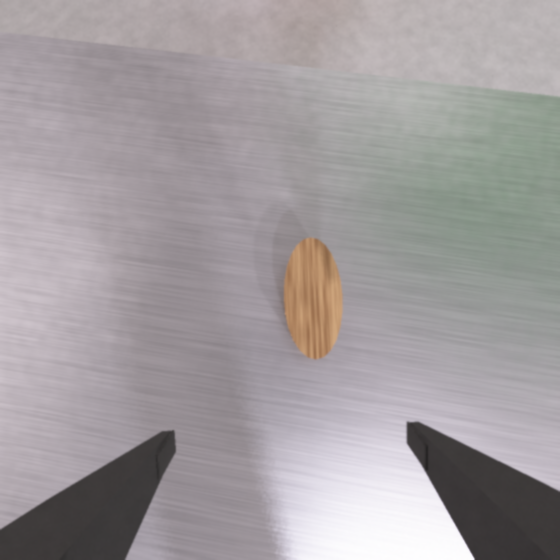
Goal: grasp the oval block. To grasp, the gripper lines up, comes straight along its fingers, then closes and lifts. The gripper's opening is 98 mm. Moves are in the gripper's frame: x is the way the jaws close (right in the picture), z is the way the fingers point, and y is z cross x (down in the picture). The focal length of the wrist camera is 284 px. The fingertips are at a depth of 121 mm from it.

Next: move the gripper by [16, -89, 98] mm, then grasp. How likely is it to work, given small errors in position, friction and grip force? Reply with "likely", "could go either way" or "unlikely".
could go either way

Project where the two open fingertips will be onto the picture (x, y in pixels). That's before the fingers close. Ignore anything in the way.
[238, 241] and [369, 235]

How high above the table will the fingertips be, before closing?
19 mm
